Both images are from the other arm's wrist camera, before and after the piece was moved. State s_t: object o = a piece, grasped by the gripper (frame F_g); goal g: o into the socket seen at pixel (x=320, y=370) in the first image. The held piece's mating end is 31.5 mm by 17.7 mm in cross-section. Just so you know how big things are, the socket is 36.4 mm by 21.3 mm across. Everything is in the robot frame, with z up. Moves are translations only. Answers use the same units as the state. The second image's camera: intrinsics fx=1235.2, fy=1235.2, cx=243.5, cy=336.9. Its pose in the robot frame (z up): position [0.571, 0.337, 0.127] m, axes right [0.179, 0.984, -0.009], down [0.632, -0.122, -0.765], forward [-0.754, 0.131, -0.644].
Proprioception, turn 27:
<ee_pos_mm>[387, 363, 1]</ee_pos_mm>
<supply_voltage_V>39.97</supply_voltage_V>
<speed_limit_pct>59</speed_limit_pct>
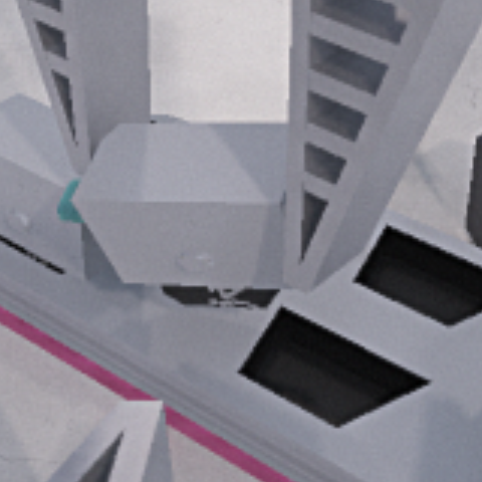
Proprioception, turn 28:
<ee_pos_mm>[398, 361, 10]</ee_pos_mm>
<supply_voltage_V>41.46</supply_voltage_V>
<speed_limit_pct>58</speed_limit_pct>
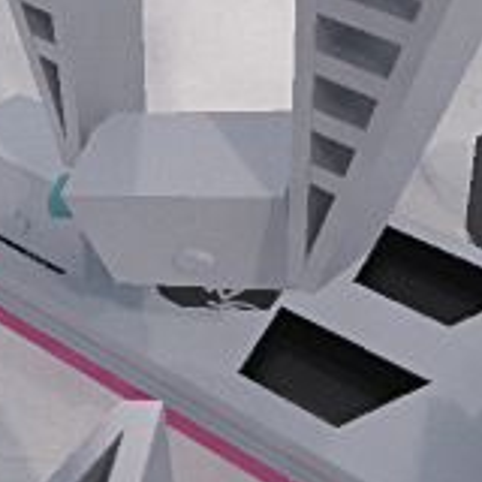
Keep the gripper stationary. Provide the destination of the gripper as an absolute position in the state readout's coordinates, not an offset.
[398, 361, 10]
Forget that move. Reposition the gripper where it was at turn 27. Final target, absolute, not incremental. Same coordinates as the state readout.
[387, 363, 1]
